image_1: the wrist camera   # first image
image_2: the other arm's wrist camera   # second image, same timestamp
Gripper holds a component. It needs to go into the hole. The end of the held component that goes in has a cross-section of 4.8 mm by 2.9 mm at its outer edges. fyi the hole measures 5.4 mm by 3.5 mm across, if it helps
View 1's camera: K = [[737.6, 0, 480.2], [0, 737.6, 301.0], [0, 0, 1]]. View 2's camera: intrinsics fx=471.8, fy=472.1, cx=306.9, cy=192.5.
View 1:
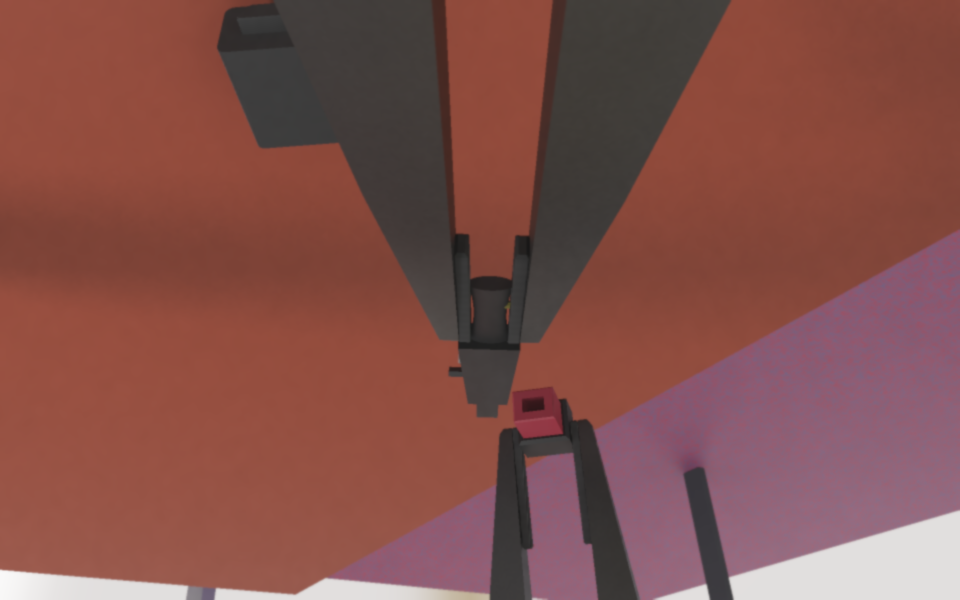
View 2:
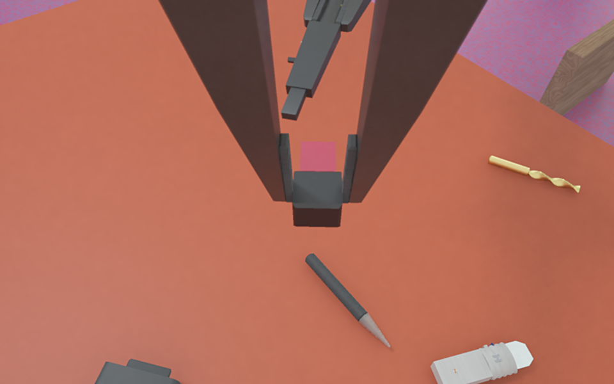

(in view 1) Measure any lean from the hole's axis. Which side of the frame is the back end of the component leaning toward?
Right

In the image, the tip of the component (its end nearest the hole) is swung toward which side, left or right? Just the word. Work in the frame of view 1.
left

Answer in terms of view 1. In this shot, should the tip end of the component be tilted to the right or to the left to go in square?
It should be tilted to the right.

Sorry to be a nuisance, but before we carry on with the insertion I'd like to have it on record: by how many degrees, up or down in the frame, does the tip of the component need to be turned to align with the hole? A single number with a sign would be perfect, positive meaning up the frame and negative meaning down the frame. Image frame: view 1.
-2°

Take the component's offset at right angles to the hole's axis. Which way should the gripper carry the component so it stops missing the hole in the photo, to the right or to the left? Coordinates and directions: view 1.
It should carry it to the right.

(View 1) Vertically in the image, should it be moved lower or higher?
Higher

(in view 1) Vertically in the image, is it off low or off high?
Low
